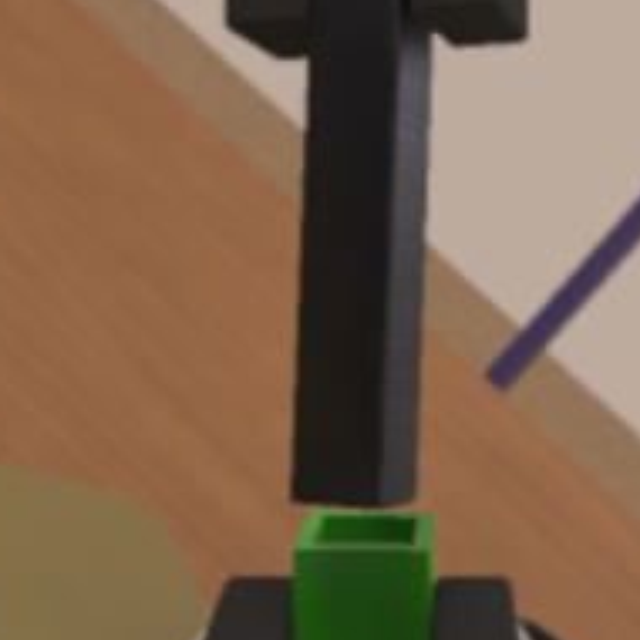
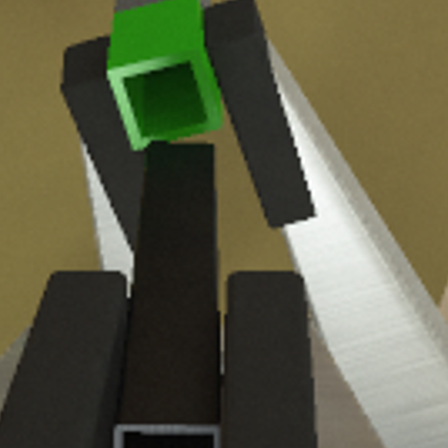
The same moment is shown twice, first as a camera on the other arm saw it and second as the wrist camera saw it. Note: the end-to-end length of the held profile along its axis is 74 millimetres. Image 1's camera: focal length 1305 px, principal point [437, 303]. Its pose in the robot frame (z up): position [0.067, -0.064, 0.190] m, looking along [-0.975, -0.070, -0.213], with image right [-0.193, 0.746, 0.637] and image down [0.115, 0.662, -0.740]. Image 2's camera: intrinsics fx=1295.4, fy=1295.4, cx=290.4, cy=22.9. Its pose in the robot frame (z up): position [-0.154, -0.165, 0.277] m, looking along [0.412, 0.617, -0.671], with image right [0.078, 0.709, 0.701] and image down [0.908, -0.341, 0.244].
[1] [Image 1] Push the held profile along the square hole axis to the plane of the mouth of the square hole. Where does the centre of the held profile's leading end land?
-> [354, 557]

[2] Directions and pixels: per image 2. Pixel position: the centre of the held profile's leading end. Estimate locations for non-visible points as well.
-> [180, 173]

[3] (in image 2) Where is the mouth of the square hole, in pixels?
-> [165, 99]

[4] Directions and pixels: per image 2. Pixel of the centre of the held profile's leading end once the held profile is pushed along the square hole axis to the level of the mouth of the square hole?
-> [180, 154]

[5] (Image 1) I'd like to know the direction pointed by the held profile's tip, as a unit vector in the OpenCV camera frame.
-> [-0.04, 1.00, -0.03]

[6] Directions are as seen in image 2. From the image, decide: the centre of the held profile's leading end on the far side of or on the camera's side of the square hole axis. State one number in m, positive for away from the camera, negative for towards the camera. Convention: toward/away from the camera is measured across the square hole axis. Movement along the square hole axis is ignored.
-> 0.0093

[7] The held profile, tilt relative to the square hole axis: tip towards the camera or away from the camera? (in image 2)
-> away

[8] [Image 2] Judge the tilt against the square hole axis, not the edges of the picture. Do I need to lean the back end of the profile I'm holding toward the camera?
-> No.

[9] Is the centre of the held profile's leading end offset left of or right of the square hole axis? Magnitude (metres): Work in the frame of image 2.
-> right, 0.0023 m

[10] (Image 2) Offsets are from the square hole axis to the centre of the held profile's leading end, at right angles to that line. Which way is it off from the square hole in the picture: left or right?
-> Right

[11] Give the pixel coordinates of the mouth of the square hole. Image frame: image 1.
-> [367, 529]

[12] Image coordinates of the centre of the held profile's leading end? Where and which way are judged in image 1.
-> [354, 501]

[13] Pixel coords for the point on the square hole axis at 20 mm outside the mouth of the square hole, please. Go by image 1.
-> [366, 345]

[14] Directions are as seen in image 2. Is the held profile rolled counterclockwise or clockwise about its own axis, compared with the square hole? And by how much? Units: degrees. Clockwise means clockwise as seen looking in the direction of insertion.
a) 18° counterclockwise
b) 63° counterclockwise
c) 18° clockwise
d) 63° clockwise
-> c

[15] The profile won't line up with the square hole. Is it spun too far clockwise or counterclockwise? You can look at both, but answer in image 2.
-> It's spun 18° too far clockwise.

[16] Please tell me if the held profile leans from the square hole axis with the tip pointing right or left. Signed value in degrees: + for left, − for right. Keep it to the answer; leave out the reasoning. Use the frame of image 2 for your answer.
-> -1

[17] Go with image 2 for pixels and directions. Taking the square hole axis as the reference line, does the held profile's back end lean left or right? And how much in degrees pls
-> left, 1°

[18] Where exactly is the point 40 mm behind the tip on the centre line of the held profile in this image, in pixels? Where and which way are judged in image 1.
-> [369, 103]

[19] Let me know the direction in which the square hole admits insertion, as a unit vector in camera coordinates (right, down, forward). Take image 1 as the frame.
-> [0.00, 0.99, 0.12]

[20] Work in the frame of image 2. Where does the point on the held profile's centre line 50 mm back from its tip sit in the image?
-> [172, 343]

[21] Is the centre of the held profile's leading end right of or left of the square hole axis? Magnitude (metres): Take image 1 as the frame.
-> left, 0.0013 m

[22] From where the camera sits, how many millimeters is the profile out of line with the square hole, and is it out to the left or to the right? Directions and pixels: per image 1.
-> 1.3 mm, to the left

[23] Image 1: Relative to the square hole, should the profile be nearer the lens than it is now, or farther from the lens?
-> Farther
